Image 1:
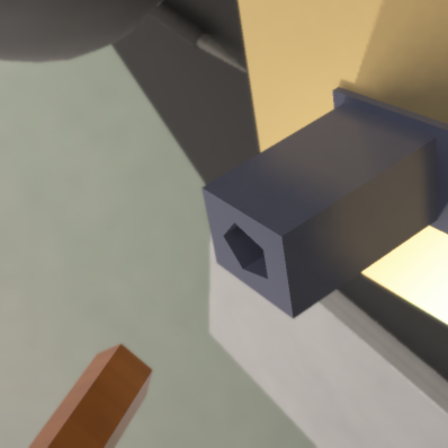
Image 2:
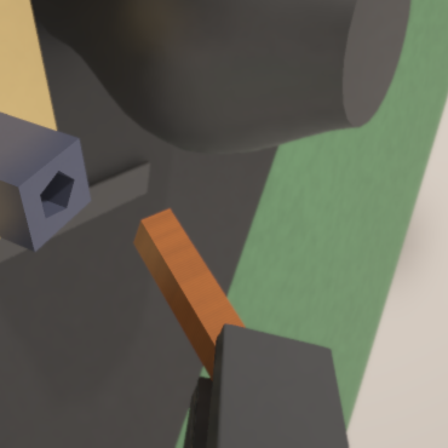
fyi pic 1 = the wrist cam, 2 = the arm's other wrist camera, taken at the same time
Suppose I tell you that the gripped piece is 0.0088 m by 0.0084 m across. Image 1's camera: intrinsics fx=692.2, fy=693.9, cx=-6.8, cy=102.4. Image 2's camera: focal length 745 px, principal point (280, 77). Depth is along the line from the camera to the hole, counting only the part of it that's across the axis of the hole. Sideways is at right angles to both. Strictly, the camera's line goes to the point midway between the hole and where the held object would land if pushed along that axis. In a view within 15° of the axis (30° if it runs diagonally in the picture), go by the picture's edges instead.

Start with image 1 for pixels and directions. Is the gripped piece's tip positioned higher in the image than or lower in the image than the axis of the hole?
Lower

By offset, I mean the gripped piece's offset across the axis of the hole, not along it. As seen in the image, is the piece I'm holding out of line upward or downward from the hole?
downward

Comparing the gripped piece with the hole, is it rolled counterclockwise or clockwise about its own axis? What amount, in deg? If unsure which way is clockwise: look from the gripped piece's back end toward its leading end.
15° clockwise

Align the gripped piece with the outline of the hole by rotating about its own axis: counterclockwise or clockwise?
Counterclockwise

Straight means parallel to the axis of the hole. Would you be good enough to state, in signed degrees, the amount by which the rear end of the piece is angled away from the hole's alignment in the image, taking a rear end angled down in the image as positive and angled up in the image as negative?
+16°

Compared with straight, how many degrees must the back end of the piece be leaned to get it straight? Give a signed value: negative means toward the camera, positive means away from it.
+28°

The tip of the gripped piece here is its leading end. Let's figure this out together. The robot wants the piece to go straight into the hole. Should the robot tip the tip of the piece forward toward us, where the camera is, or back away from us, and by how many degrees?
Forward toward us, 28 degrees.

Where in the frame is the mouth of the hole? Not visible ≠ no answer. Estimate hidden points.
(245, 251)

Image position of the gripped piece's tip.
(125, 369)

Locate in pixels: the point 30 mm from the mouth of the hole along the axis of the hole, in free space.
(85, 353)

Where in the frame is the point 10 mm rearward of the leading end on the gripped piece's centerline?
(92, 418)

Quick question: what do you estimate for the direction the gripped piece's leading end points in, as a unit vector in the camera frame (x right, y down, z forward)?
[0.58, -0.37, 0.73]

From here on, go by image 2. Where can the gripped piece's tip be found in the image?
(156, 228)

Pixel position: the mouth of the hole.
(57, 194)

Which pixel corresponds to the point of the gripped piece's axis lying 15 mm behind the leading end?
(195, 292)

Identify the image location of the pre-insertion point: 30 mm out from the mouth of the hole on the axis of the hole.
(186, 243)

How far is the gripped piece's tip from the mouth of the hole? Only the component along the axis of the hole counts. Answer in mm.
25.8 mm

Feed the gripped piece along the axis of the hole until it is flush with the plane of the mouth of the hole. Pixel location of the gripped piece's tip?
(44, 185)

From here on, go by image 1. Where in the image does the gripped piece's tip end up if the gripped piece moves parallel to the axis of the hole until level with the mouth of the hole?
(262, 279)

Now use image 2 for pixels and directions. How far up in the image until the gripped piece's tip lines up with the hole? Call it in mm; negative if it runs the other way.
-0.6

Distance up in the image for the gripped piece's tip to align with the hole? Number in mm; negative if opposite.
-0.6

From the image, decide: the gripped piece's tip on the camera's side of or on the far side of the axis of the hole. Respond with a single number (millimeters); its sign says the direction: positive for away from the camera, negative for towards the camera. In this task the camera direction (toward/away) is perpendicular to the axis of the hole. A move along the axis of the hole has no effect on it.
-4.9

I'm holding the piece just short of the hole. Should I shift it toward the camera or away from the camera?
I should shift it away from the camera.
